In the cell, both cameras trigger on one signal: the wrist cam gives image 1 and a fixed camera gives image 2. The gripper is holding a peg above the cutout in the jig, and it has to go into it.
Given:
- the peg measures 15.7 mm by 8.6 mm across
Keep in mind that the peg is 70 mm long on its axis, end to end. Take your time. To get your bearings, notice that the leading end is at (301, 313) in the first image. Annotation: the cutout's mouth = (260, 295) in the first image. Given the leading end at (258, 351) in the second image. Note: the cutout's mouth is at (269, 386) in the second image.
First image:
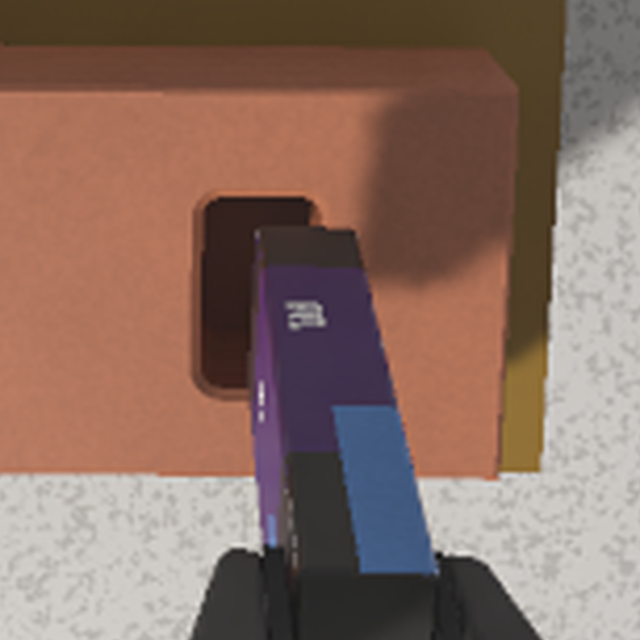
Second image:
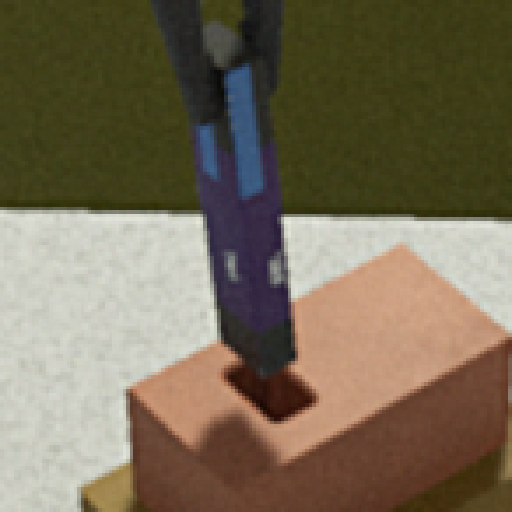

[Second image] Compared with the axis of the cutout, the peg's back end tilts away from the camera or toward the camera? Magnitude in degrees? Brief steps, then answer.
Leading end at (258, 351)
50 mm back along its center line: (232, 139)
If it were straight, that would be at (252, 150)
The difference has a component of 12.2 px away from the camera
At about 3.56 px/mm, that's 12.2 / 3.56 = 3.4 mm
Its back end leans asin(3.4 / 50) = 4° that way, so its leading end points toward the camera
So: Away, 4°

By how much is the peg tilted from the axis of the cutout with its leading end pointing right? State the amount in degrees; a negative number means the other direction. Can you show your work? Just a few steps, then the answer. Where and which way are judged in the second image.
Leading end at (258, 351)
50 mm back along its center line: (232, 139)
If it were straight, that would be at (252, 150)
The difference has a component of 19.5 px left
At about 5.56 px/mm, that's 19.5 / 5.56 = 3.5 mm
Its back end leans asin(3.5 / 50) = 4° that way, so its leading end points right
So: 4

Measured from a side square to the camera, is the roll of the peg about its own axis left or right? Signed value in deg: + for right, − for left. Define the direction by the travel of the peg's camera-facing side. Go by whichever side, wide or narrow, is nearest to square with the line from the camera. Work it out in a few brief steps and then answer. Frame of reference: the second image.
Across its leading end, its midline runs from (240, 360) to (276, 341)
Square to the camera, that would run from (236, 353) to (280, 348)
So it's rolled about 31° right
So: 31

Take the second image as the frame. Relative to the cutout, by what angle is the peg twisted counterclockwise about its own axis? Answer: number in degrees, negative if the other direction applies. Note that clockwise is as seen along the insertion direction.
-1

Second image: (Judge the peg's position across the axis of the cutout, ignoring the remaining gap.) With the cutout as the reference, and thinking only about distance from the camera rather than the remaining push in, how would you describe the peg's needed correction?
Further from the camera

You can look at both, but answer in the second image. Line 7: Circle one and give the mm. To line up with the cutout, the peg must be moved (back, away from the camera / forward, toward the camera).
Back, away from the camera, 2.9 mm
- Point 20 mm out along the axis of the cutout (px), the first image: (265, 348)
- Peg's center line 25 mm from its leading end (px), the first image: (318, 417)
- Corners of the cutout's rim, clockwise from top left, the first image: (202, 197), (322, 198), (317, 391), (200, 390)
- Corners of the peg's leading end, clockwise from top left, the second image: (217, 340), (253, 322), (300, 361), (263, 380)
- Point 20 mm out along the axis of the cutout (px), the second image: (267, 311)
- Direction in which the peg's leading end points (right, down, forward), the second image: [0.08, 0.77, 0.63]
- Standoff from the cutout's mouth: 12.4 mm
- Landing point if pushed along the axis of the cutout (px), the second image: (260, 397)
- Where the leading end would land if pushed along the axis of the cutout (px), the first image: (296, 282)

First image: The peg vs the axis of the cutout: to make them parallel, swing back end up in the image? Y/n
Yes
